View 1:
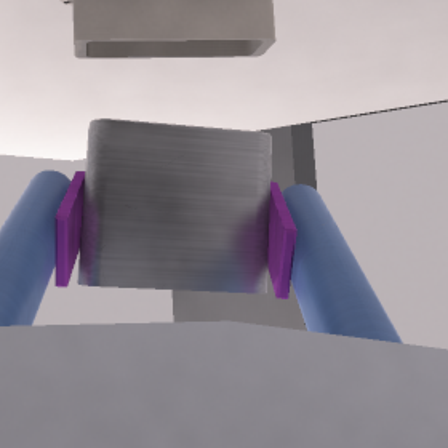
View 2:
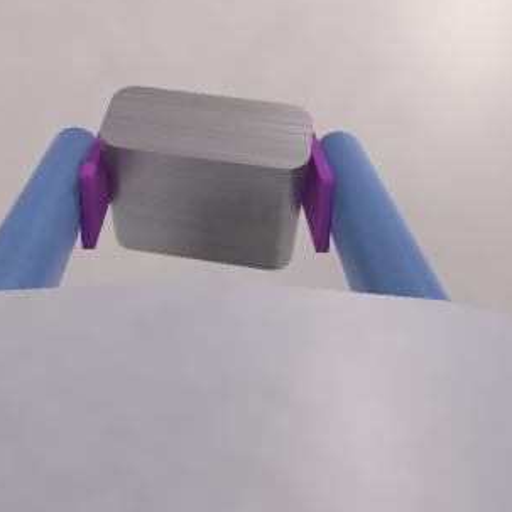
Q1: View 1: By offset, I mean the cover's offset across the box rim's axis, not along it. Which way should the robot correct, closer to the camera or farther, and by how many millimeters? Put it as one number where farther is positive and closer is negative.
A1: -32 mm

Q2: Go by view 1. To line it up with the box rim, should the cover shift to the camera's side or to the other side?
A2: the camera's side

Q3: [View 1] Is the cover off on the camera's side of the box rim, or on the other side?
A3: the other side

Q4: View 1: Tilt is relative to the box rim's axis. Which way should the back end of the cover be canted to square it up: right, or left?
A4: It should be canted right.

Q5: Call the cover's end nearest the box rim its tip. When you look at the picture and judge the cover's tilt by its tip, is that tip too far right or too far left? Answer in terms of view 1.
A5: The tip is too far right.
